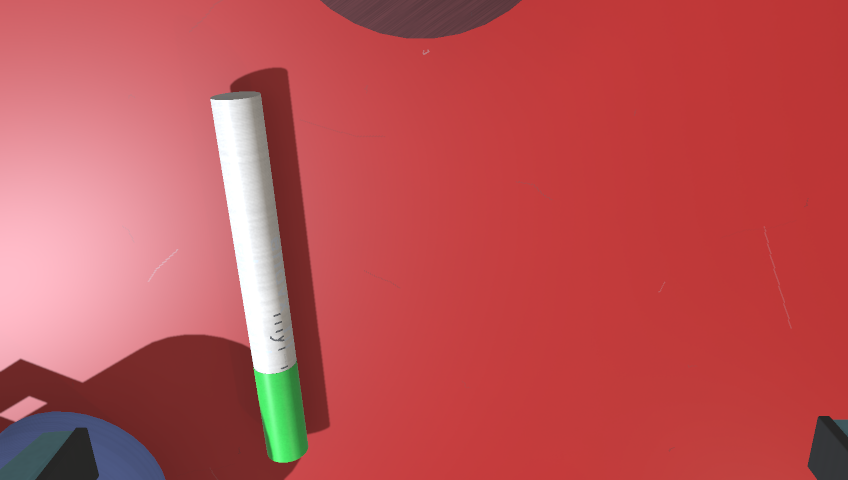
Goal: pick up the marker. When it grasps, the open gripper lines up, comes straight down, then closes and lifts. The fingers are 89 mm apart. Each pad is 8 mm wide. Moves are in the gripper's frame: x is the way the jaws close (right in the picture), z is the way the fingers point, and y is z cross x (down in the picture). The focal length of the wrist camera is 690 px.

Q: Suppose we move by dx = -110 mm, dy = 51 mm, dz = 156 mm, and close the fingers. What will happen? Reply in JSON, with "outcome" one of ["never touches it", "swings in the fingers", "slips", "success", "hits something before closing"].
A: {"outcome": "hits something before closing"}
